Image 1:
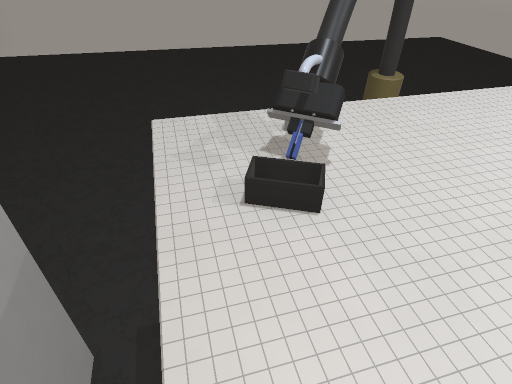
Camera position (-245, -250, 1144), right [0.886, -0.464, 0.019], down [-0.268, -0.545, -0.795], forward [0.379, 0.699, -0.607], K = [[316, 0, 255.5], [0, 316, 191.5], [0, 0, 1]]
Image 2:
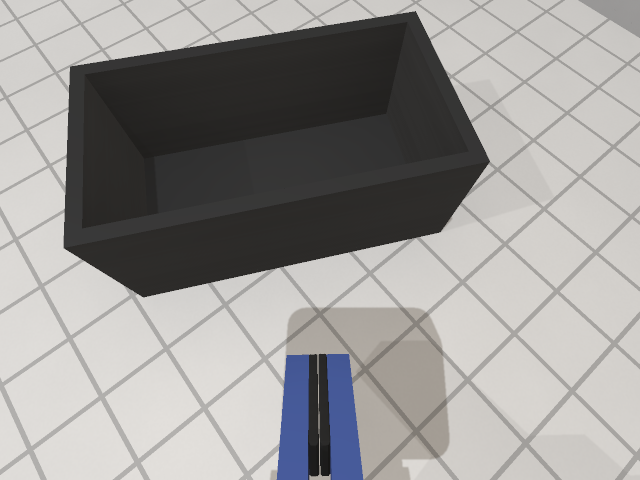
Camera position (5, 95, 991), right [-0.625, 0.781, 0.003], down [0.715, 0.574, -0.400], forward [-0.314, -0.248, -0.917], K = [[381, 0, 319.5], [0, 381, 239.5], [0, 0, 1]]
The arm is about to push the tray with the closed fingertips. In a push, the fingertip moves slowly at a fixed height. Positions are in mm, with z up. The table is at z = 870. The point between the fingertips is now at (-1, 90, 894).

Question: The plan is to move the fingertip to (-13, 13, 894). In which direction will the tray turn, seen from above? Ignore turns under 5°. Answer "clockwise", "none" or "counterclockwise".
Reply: clockwise

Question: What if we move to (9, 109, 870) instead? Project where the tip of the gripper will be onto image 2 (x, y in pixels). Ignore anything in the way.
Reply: (350, 451)
